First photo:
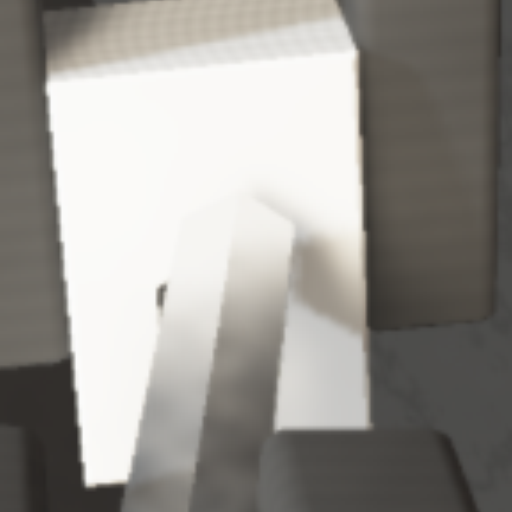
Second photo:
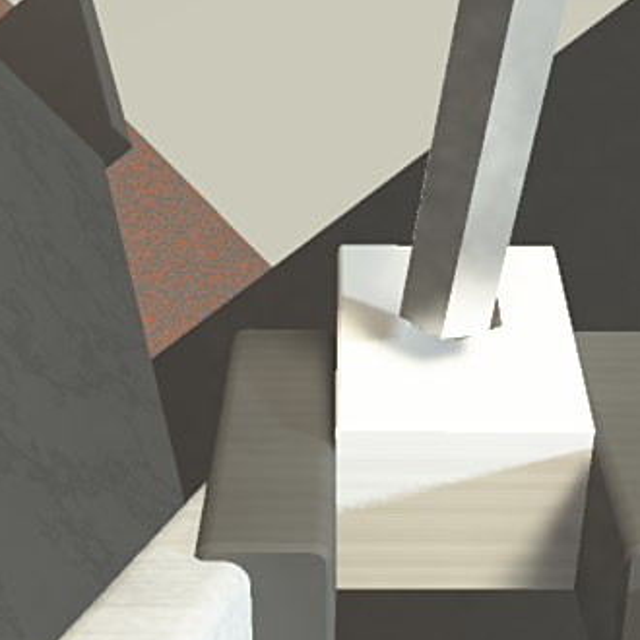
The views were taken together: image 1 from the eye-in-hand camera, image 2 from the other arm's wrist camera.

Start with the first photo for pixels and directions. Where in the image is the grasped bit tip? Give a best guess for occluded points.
(236, 248)
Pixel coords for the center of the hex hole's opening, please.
(217, 314)
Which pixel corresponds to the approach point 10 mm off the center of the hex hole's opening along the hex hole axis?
(230, 376)
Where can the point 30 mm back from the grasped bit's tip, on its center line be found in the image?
(204, 455)
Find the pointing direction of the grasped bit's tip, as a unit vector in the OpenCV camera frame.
[0.13, -0.50, 0.86]
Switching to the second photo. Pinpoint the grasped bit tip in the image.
(443, 316)
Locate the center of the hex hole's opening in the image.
(454, 311)
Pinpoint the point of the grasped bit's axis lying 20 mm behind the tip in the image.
(495, 75)
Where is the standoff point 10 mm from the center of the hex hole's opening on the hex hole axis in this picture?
(460, 202)
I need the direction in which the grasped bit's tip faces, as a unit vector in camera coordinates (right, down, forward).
[-0.16, 0.79, 0.59]
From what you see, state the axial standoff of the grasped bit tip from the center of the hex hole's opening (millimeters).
2.9 mm
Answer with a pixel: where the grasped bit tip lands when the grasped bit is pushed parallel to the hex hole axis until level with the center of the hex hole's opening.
(442, 348)
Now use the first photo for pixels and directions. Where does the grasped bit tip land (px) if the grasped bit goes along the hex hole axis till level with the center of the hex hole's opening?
(232, 231)
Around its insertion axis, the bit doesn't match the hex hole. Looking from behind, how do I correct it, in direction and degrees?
Counter-clockwise by 7°
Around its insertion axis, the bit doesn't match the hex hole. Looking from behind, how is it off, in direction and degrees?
Clockwise by 7°
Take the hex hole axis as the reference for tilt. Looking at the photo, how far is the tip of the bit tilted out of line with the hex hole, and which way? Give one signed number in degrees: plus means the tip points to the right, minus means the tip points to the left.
8°
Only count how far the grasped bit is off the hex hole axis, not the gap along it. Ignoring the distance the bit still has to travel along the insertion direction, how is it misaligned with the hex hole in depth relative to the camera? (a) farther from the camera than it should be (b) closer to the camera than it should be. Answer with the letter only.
b
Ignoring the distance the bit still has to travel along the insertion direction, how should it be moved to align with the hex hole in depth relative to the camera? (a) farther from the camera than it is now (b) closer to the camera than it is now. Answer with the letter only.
a
